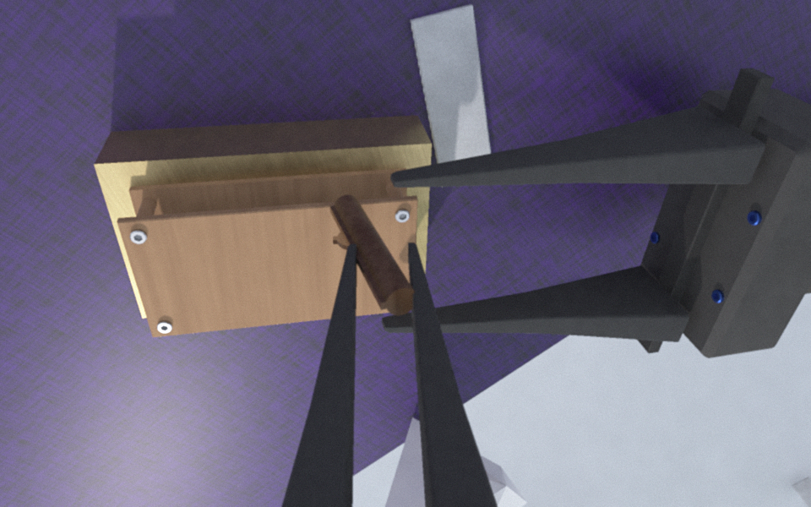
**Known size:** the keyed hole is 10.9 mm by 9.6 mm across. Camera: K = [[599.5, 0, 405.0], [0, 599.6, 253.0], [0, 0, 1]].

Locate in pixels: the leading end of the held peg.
(346, 206)
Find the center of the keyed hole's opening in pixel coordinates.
(350, 238)
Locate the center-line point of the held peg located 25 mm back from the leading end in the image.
(368, 243)
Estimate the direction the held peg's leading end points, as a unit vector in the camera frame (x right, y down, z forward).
[-0.33, -0.50, 0.80]
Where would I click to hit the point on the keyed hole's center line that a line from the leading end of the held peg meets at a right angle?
(351, 245)
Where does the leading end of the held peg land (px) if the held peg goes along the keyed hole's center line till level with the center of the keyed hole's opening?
(345, 199)
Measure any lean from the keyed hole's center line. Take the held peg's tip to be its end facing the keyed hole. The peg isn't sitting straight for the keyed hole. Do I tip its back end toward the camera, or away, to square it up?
Away
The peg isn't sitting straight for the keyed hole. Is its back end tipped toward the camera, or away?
Toward
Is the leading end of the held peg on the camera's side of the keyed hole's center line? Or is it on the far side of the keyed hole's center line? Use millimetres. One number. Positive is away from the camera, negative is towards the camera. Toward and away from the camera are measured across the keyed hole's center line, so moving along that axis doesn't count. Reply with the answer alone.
-15.8
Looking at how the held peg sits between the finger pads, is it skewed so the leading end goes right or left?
Left
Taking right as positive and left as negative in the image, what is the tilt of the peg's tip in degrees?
-10°
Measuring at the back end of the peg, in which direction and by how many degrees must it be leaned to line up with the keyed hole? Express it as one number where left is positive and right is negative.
+10°
